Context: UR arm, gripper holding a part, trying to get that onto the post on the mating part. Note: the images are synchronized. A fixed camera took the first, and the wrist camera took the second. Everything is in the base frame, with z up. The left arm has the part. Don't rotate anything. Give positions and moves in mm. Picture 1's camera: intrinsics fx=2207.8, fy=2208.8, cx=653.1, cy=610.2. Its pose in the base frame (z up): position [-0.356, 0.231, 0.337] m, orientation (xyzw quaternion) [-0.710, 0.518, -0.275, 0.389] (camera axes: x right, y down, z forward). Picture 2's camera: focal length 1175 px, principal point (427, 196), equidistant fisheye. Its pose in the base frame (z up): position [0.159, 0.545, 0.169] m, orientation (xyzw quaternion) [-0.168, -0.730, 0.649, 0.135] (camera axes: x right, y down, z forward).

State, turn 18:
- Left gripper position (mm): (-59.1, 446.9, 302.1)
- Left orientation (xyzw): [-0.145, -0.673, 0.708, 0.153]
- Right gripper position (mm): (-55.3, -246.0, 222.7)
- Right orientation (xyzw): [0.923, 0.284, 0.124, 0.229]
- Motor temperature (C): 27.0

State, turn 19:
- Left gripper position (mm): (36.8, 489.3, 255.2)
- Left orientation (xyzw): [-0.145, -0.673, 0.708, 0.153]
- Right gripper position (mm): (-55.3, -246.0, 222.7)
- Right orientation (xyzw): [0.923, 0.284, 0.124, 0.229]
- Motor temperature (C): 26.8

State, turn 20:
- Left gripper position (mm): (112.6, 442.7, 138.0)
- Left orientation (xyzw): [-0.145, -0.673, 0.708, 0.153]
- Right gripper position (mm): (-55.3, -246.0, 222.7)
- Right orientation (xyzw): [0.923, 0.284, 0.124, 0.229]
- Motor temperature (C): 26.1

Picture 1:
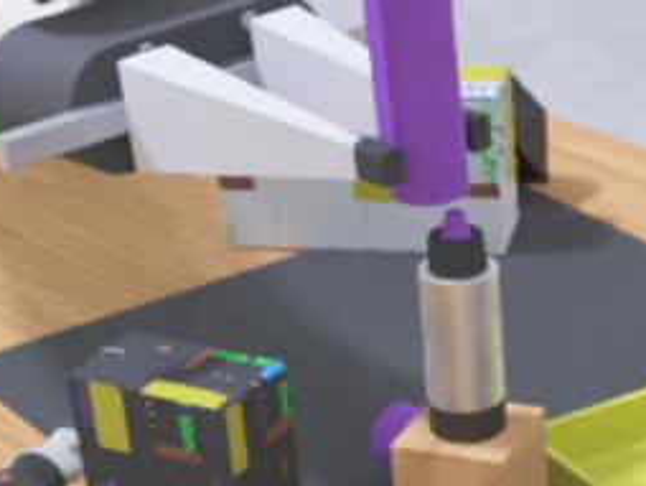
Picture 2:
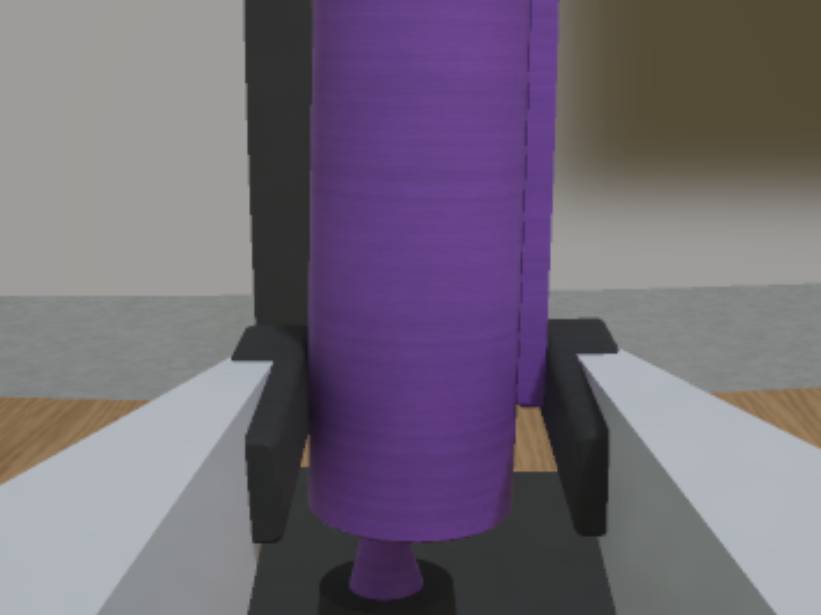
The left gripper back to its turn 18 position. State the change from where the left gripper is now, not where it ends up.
(-171.7, 4.2, 164.1)
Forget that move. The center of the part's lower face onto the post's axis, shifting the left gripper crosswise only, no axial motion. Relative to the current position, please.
(0.5, -5.8, 0.0)
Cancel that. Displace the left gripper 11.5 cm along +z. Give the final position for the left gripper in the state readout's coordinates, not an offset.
(112.6, 442.7, 253.0)
